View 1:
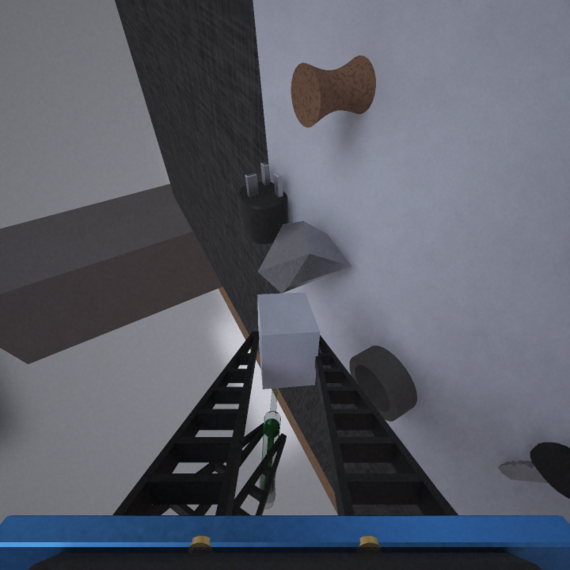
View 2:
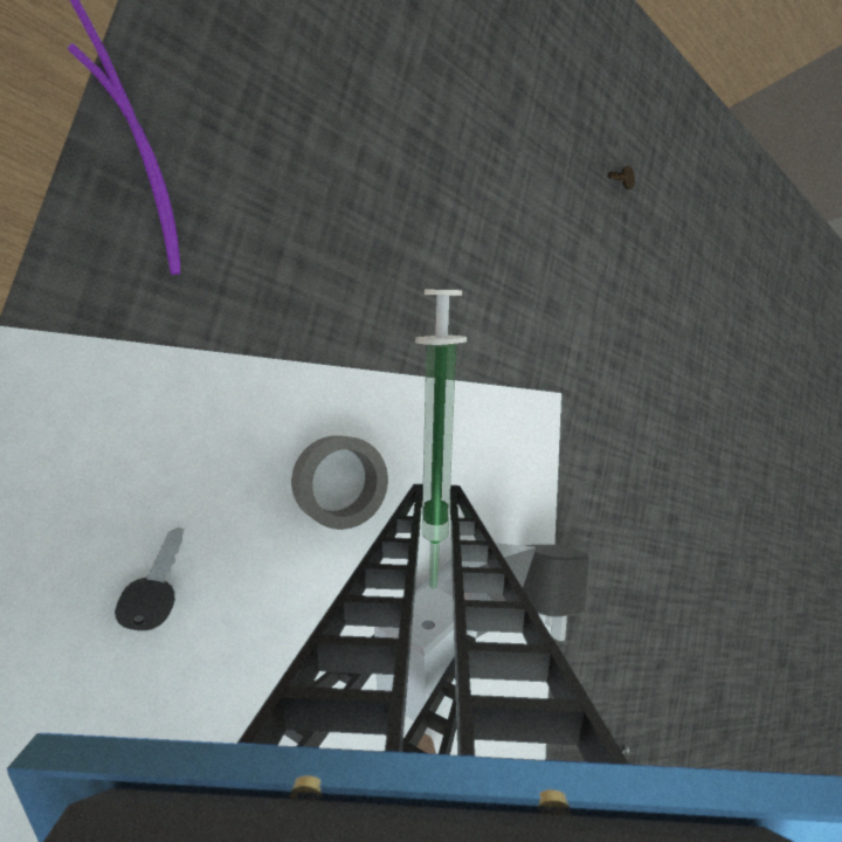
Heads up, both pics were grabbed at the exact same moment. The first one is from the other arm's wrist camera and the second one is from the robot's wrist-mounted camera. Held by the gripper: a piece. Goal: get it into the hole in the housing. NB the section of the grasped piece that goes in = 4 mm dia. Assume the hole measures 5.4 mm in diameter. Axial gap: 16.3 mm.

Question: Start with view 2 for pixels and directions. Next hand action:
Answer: Tilt the piece's tail end 2.4° away from the camera, pivoting on its tip. Move the piece 2.0 mm left and 1.3 mm toward the camera. Then guide it straight in.
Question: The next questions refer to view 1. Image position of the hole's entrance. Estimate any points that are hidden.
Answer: (276, 371)
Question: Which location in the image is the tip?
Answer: (274, 390)
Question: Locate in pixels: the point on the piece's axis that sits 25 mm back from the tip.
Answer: (272, 420)
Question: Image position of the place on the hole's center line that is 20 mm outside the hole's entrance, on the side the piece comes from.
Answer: (276, 397)
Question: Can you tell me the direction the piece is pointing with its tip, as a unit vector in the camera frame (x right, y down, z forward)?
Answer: [0.07, -0.88, -0.46]
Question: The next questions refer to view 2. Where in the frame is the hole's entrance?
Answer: (428, 624)
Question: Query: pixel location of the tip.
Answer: (433, 586)
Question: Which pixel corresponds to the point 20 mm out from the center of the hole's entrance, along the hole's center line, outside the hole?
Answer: (428, 579)
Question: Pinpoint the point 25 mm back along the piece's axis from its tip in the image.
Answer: (435, 528)
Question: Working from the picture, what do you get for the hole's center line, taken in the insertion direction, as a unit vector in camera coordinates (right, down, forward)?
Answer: [0.01, 0.97, 0.23]
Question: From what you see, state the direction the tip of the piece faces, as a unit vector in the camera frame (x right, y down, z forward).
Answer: [-0.02, 0.96, 0.27]
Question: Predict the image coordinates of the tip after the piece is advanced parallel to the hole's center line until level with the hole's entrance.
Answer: (433, 622)
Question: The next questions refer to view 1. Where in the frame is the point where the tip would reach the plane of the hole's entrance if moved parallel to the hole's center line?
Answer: (274, 368)
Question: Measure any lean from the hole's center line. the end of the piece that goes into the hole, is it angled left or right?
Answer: right
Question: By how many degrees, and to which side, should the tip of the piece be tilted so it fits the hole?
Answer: 2.8° to the left
